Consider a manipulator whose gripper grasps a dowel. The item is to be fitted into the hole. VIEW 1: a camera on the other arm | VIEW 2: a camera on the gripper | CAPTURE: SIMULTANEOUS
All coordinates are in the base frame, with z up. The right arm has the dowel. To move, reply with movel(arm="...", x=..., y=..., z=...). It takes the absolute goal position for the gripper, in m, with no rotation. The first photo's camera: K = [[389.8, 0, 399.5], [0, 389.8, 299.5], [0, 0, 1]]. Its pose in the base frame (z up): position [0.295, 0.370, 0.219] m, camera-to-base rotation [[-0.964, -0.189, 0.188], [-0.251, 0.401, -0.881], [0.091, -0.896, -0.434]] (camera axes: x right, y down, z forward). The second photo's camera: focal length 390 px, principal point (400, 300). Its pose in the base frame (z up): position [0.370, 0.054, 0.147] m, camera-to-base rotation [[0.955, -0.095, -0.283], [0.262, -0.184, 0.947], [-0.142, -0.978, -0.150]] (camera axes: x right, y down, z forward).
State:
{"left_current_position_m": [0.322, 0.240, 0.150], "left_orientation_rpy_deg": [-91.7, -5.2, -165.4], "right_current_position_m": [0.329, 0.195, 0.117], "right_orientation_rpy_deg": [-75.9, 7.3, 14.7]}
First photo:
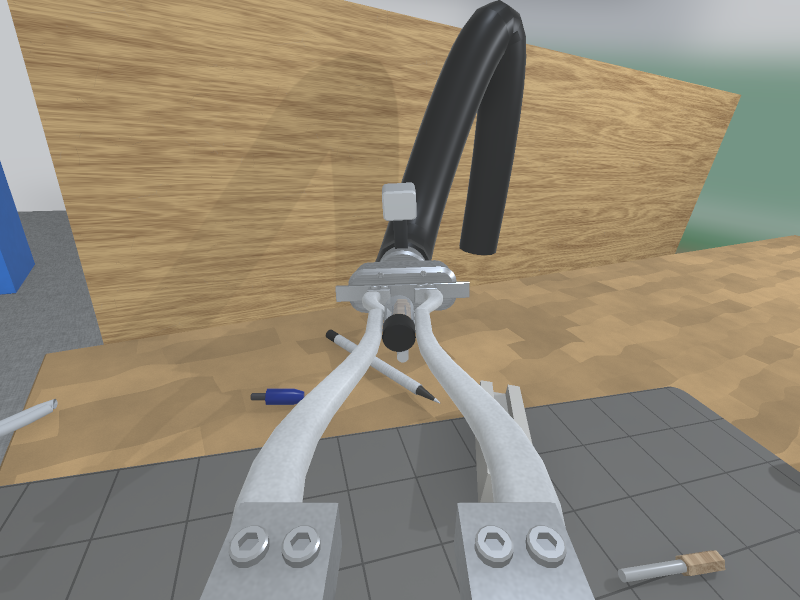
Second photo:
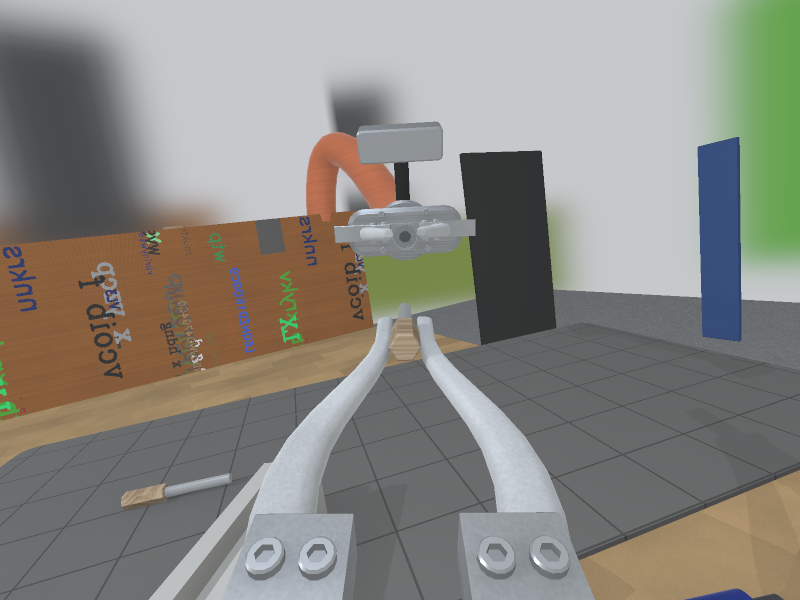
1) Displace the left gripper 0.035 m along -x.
movel(arm="left", x=0.287, y=0.240, z=0.150)
